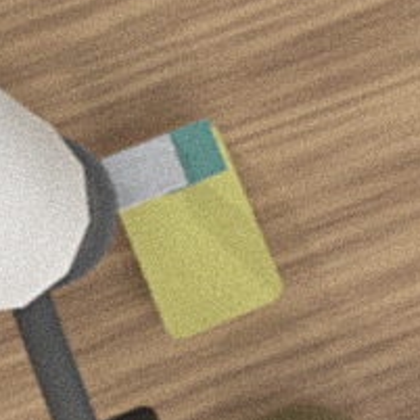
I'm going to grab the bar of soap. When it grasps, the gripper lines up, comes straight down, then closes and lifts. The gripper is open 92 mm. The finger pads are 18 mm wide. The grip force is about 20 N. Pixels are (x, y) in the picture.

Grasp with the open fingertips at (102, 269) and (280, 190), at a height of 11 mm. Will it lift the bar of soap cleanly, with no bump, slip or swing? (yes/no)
yes
